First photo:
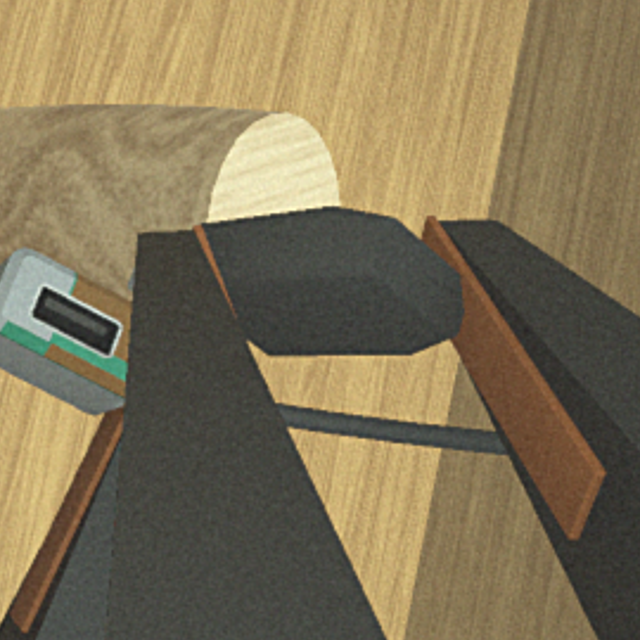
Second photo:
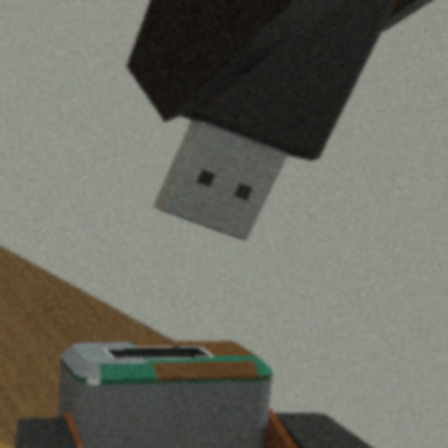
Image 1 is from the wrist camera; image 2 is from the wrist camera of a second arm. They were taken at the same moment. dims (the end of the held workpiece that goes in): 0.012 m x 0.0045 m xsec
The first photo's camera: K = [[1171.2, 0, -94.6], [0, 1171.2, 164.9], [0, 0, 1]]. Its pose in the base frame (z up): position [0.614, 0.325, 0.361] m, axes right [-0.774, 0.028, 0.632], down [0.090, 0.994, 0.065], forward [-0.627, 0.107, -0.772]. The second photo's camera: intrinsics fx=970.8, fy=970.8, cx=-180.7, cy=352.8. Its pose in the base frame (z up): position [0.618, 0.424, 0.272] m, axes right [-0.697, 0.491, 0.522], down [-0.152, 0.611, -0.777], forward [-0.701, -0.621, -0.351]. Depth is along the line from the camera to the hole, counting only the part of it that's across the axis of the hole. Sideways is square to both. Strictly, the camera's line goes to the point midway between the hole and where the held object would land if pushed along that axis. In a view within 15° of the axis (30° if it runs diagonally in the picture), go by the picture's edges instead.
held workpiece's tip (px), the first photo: (162, 295)
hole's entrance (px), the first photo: (75, 320)
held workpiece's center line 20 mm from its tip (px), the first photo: (287, 287)
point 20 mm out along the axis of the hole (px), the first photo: (134, 284)
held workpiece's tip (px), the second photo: (198, 224)
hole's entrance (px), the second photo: (157, 353)
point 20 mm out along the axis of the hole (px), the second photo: (167, 203)
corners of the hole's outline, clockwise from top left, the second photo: (105, 349), (197, 347), (211, 357), (115, 359)
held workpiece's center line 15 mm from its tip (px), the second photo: (250, 113)
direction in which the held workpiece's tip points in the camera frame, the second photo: [-0.33, 0.90, 0.28]
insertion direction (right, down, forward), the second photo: [0.03, 0.96, 0.27]
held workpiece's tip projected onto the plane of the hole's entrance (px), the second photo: (188, 348)
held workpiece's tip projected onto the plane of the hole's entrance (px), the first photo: (110, 325)
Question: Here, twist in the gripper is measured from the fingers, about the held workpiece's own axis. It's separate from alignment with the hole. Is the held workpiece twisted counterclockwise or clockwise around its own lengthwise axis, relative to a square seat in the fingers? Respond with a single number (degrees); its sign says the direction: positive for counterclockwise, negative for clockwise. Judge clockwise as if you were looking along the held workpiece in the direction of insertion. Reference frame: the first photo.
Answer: -30
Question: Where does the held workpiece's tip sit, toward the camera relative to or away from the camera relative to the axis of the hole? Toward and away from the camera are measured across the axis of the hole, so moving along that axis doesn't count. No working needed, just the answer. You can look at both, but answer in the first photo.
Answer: away
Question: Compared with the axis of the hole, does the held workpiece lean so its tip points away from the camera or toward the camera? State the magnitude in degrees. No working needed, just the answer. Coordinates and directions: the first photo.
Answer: 11 degrees toward
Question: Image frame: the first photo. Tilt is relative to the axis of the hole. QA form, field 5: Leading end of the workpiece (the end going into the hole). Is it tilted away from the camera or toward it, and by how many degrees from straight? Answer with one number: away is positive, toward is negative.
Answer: -11°
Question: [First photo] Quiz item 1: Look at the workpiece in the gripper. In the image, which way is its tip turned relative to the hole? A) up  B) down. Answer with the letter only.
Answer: A
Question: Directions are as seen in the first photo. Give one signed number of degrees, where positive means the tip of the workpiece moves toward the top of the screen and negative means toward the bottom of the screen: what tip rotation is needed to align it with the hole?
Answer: -18
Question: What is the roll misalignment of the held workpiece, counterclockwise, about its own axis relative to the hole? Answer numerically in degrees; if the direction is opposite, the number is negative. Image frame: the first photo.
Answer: 1
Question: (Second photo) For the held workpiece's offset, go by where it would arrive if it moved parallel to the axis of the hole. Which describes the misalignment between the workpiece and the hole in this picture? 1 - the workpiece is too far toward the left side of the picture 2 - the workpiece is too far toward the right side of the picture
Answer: 2
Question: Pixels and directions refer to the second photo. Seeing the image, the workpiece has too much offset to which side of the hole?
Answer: The right
